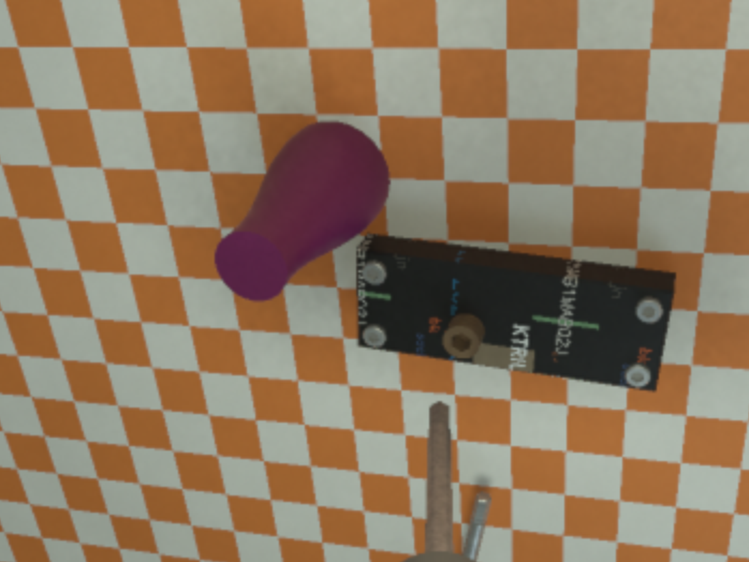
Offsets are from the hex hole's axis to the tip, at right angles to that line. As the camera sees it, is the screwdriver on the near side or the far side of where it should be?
the near side
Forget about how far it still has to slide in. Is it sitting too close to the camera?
Yes
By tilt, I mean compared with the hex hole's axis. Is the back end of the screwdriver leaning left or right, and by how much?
Right, 10.8°
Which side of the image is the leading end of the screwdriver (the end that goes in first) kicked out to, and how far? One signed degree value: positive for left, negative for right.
10.8°
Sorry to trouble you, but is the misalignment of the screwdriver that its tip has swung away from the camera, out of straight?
Yes
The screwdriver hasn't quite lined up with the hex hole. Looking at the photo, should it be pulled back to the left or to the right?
It should be pulled back to the left.
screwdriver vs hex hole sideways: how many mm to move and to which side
1.5 mm, left
